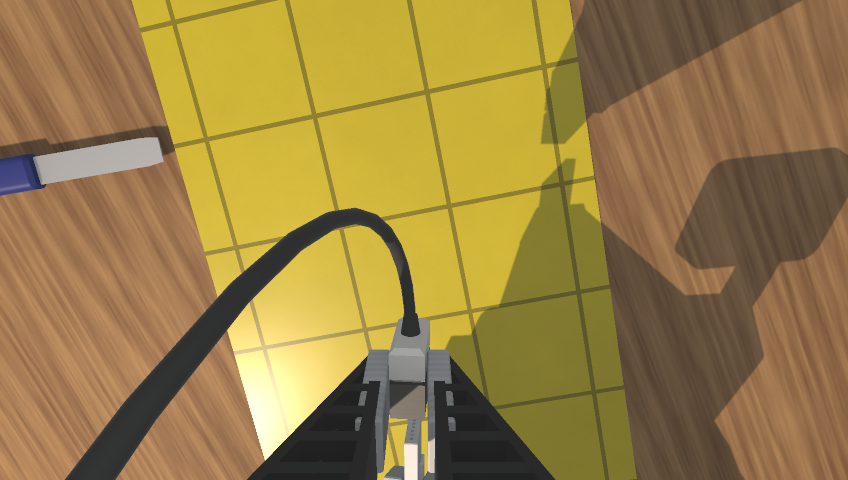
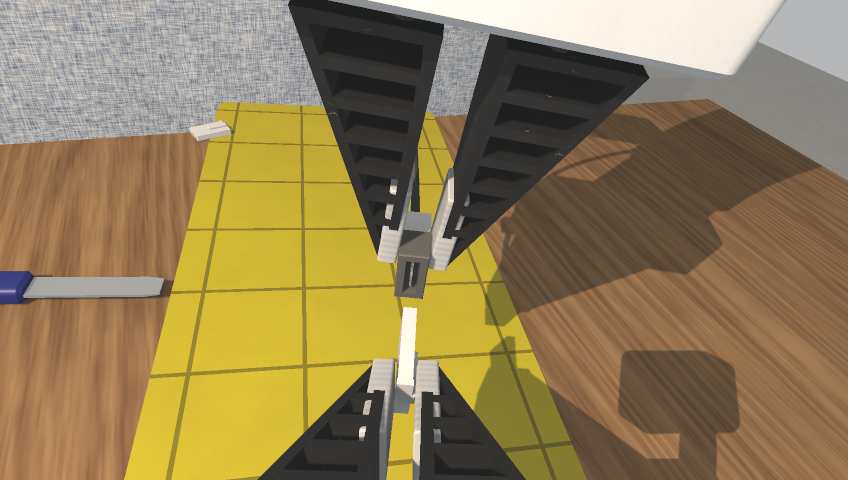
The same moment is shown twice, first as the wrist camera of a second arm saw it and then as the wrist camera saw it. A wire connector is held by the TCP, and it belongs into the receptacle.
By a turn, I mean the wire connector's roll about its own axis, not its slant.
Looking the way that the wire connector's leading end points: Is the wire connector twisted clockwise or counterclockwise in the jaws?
clockwise

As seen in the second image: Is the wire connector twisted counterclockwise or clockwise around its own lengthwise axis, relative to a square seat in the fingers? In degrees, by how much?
5° clockwise
